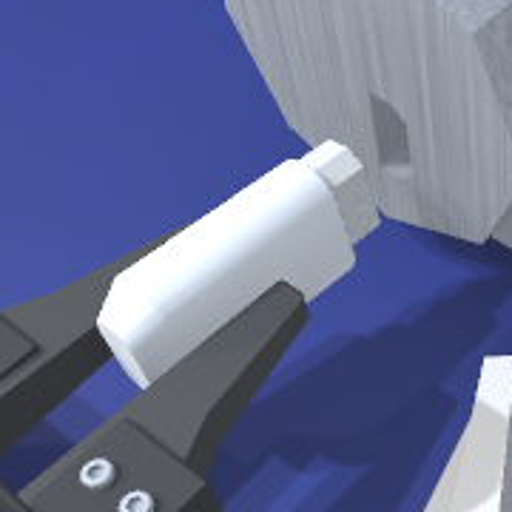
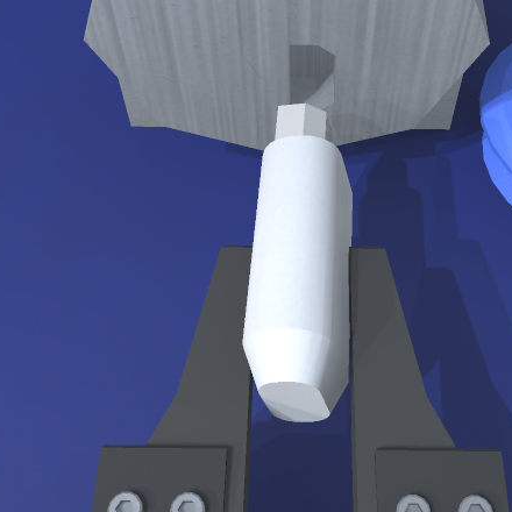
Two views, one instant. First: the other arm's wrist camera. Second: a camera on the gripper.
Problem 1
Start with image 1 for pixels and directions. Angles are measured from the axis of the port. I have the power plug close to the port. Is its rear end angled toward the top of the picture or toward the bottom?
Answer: Top
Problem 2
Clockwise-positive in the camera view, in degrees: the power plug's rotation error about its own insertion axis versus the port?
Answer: -12°
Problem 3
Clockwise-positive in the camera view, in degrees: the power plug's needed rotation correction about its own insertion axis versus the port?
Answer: 12°
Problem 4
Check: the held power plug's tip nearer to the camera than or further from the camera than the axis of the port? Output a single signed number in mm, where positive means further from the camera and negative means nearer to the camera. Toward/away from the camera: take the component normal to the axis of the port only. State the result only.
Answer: 3.5
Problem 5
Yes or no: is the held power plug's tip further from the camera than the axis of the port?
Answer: yes
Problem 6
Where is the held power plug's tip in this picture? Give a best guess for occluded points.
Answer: (358, 187)
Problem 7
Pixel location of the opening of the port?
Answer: (392, 140)
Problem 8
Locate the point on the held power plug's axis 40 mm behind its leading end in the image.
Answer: (175, 321)
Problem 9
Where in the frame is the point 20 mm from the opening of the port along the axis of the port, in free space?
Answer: (313, 207)
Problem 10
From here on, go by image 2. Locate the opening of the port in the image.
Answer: (312, 80)
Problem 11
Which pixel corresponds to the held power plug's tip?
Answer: (311, 136)
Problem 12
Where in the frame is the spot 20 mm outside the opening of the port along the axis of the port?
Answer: (312, 171)
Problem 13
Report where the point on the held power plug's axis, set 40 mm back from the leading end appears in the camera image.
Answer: (298, 341)
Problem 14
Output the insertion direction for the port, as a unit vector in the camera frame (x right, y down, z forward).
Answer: [0.01, -0.81, 0.58]
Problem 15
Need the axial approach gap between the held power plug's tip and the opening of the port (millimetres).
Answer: 9.6 mm
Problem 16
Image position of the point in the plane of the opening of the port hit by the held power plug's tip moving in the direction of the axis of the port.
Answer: (311, 94)
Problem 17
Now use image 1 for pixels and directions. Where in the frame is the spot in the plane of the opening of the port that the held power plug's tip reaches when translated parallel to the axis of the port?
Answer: (394, 156)
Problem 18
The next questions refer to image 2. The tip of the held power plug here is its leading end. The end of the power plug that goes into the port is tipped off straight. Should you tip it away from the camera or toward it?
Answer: toward
